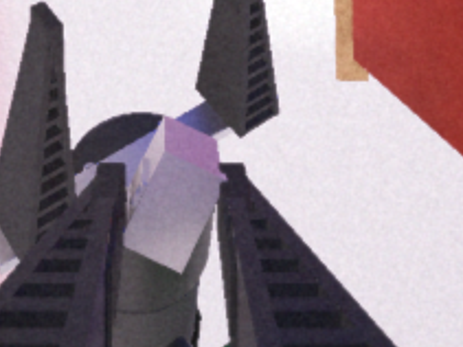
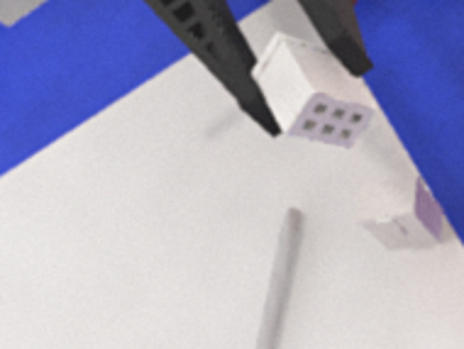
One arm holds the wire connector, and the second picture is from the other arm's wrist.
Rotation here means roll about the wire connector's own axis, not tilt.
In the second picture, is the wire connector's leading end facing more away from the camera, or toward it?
Toward
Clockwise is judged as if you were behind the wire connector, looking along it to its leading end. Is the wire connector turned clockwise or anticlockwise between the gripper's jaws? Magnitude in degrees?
26° clockwise
